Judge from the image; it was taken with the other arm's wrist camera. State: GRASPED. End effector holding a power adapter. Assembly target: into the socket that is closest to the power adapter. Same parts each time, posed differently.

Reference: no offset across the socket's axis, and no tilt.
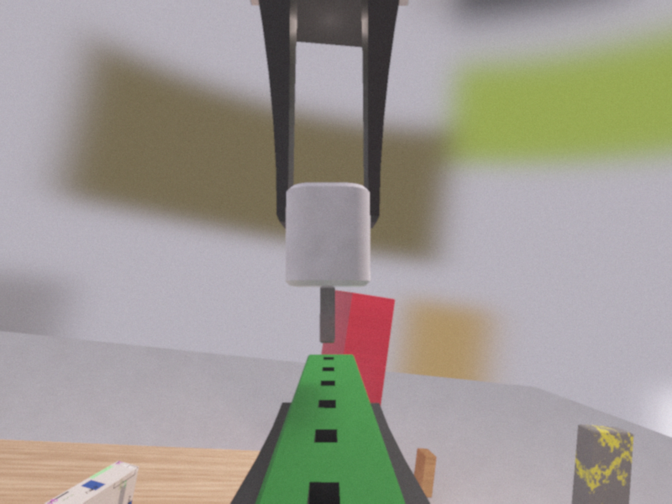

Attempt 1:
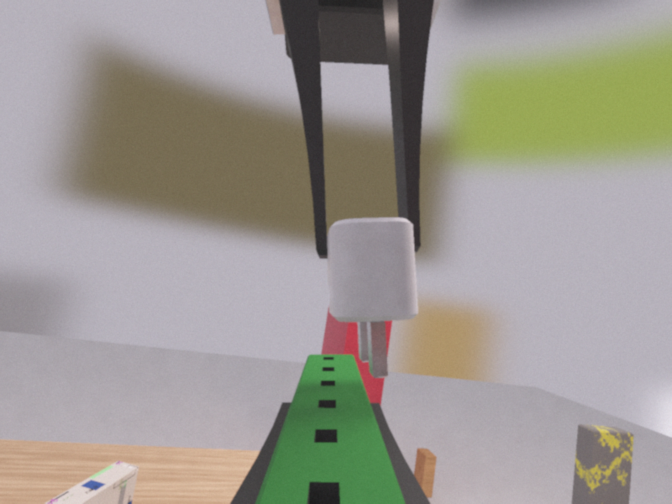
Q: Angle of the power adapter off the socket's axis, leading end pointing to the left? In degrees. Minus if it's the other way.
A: -2

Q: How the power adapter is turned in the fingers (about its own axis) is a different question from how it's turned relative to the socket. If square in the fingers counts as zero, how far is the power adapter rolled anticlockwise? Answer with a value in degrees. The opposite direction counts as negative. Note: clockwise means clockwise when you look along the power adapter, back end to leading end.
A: 3

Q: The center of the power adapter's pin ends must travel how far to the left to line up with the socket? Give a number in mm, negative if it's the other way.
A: 13.2

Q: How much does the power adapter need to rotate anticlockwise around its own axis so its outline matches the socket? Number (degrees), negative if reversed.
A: -3
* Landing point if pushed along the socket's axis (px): [372, 391]
